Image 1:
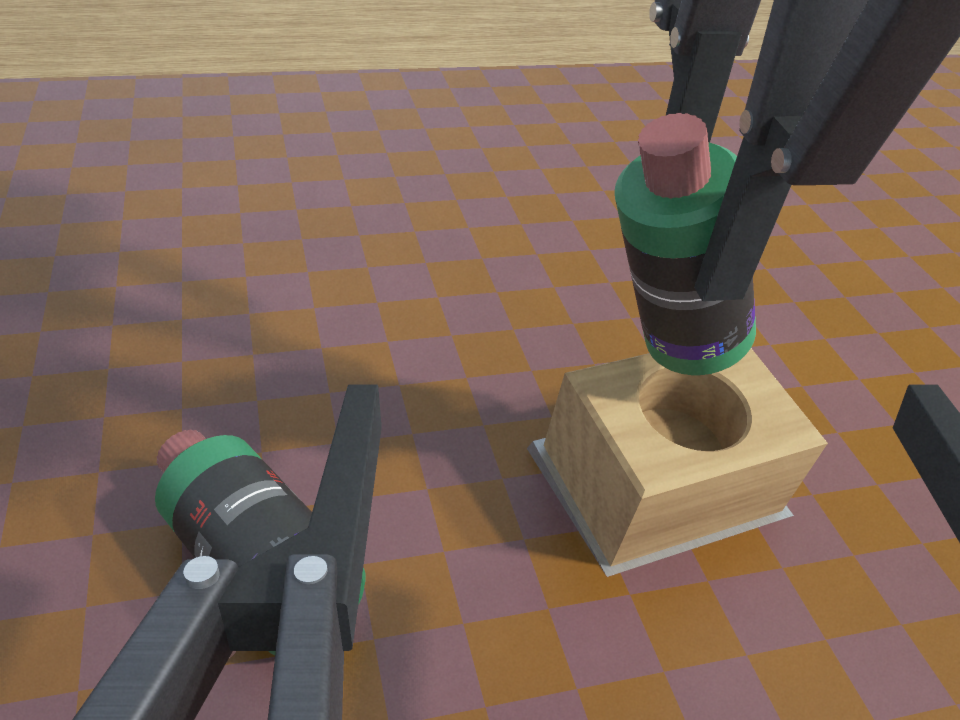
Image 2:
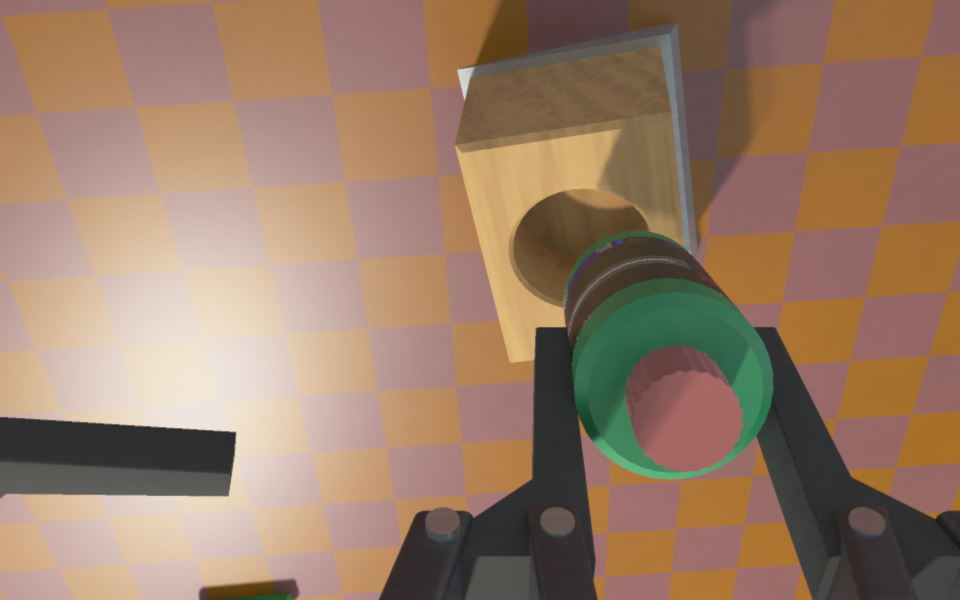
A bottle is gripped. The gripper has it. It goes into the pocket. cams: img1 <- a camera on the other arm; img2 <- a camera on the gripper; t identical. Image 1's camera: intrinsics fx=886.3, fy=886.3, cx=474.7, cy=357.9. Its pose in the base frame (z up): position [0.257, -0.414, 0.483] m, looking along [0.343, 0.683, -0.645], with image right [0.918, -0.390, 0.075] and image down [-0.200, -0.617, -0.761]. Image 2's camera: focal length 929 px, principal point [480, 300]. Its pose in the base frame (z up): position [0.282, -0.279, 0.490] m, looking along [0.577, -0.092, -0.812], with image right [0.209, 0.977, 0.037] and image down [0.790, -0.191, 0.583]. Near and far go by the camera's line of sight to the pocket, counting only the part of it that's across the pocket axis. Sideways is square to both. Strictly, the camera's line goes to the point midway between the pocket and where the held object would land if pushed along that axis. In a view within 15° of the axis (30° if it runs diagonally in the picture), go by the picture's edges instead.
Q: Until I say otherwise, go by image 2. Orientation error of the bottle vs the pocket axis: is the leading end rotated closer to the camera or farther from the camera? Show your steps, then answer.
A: If it were straight, the bottle would be seen about 37° from end-on
It's seen about 15° from end-on
Its rear end leans 37 - 15 = 22° closer to the camera, so its leading end points farther from the camera
=> Farther
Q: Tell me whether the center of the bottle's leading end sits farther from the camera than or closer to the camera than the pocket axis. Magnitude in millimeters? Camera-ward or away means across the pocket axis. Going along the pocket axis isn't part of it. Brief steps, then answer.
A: Image 2: leading end at [634, 299], pocket at [582, 251]
Image 1: leading end at [700, 337], pocket at [694, 404]
Let g be the gap along the axis, d the offset away from image 2's camera, and s the offset to the right in image 2
s ≈ 10.8 mm
In image 2 it looks 10.3 mm out along the axis: 0.56 g + 0.83 d - 0.04 s = 10.3
In image 1 it looks -6.4 mm across the axis (right is positive): 0.71 d - 0.7 s = -6.4
Solving: g = 16.7 mm, d = 1.6 mm
=> Farther, 1.6 mm
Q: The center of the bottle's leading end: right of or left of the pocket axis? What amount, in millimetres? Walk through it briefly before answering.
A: Leading end at [634, 299], pocket at [582, 251]
Gap along the axis ≈ 16.5 mm
Pushed straight in, it lands at [630, 255]
Its miss has a component of 48.2 px right
Scale that way ≈ 4.47 px/mm
Offset = 48.2 / 4.47 = 10.8 mm
=> Right, 10.8 mm
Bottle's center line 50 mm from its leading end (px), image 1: [681, 203]
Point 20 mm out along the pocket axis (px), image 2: [582, 304]
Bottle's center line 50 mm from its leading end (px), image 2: [667, 374]
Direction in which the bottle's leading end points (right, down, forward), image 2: [0.06, -0.24, 0.97]
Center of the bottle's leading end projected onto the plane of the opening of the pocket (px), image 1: [682, 376]
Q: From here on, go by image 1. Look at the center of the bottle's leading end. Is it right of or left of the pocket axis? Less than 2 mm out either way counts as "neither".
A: Left
